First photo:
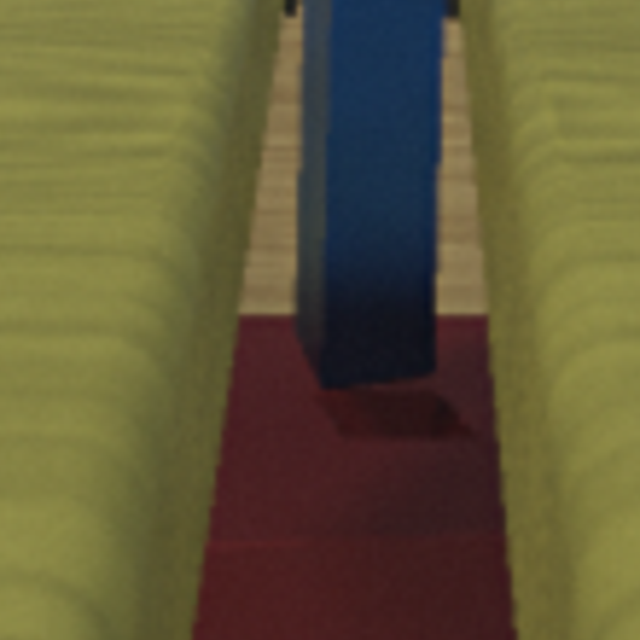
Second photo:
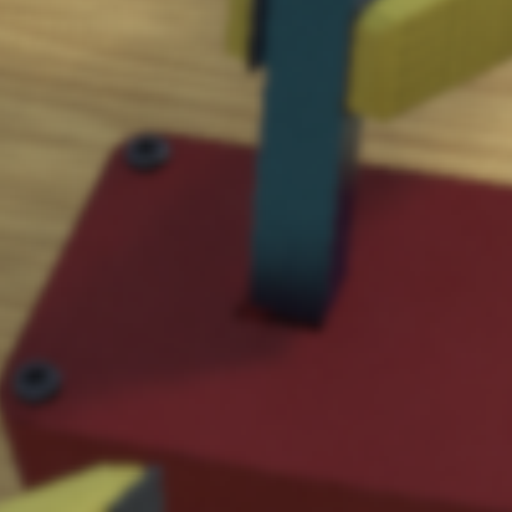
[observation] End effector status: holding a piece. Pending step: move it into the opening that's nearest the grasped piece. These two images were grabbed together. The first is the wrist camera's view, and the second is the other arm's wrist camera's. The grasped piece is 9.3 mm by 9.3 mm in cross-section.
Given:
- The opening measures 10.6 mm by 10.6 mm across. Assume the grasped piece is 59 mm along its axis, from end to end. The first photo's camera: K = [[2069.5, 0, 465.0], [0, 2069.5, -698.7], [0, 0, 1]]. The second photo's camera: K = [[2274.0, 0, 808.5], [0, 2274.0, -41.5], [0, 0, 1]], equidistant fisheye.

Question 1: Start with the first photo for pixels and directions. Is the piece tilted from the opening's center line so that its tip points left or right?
right
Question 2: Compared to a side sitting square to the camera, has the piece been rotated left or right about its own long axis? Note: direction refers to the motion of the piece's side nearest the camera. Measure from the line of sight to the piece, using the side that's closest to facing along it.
right
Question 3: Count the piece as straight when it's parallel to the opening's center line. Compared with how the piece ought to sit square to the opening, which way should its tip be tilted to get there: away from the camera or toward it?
Toward it
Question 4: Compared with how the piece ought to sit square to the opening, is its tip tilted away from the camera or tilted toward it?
Away from the camera
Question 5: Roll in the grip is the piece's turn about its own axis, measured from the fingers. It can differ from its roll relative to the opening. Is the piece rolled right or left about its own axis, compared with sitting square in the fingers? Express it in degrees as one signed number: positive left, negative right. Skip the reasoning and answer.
-15.4
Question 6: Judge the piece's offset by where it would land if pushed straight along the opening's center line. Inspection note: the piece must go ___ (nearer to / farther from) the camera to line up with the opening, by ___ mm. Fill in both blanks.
Nearer to, 2.1 mm
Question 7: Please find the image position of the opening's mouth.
[394, 414]
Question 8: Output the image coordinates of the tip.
[362, 359]
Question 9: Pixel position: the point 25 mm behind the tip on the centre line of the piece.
[371, 49]
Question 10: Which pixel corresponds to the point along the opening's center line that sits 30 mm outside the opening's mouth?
[429, 19]
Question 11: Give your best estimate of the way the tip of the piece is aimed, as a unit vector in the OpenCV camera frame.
[-0.03, 1.00, 0.00]
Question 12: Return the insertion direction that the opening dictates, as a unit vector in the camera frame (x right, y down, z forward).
[-0.09, 0.98, -0.19]
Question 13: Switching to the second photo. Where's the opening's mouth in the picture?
[290, 292]
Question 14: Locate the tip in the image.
[297, 294]
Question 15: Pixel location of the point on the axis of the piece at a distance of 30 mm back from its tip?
[315, 85]
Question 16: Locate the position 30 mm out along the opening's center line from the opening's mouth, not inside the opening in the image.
[262, 107]
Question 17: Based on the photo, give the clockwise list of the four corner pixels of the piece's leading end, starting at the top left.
[275, 264], [340, 282], [320, 324], [253, 306]
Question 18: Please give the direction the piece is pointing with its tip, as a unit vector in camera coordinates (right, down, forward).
[-0.20, 0.84, 0.50]
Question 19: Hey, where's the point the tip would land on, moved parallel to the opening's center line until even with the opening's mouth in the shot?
[300, 312]
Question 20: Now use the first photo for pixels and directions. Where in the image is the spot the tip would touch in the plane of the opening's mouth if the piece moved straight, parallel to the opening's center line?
[358, 402]
